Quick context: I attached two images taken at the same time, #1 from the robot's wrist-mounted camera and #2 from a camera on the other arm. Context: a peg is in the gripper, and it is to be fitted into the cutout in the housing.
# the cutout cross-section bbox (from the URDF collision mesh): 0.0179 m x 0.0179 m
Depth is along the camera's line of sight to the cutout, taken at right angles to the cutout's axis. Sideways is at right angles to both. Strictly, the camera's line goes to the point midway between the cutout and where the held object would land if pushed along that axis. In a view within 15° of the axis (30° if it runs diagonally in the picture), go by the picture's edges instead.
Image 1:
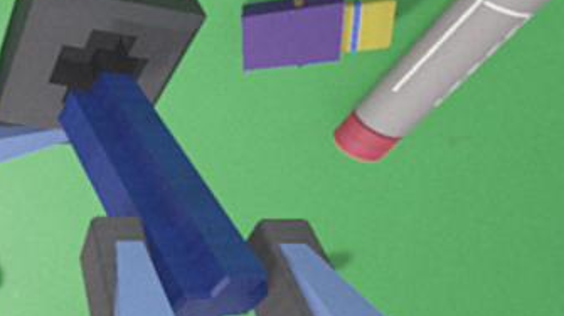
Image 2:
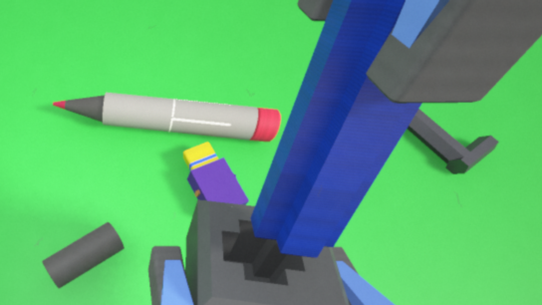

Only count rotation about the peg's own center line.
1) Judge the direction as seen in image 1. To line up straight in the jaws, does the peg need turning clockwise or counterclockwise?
Counterclockwise

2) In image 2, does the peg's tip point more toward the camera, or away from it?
Away

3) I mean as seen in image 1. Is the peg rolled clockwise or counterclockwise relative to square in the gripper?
Clockwise

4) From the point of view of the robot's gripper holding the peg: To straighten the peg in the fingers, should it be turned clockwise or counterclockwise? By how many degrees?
Counterclockwise, 12°

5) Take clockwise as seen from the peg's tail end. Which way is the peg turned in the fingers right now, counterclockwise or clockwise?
Clockwise
